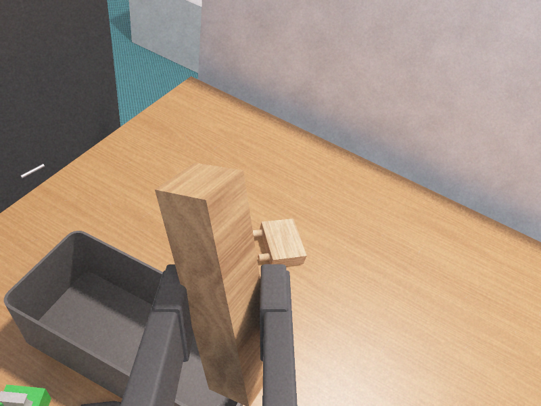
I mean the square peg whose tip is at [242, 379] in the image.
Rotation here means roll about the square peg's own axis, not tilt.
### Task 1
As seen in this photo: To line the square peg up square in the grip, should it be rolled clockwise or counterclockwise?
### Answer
counterclockwise
